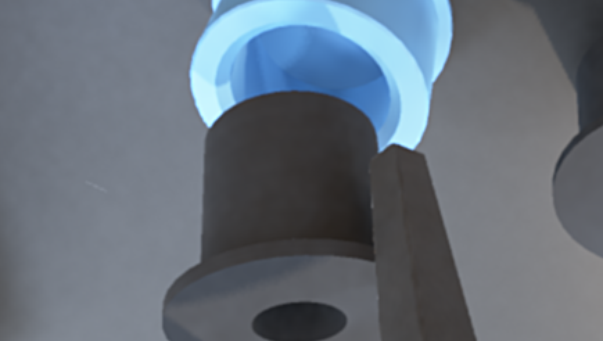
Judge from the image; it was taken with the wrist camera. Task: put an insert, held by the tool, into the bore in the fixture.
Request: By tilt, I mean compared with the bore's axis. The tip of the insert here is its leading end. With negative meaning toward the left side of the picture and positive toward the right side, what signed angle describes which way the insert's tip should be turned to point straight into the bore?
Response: +16°
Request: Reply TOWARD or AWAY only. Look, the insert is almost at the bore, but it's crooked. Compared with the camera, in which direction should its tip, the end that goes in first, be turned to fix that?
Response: AWAY
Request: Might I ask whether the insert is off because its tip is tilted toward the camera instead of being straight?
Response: Yes
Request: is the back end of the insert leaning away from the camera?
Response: yes
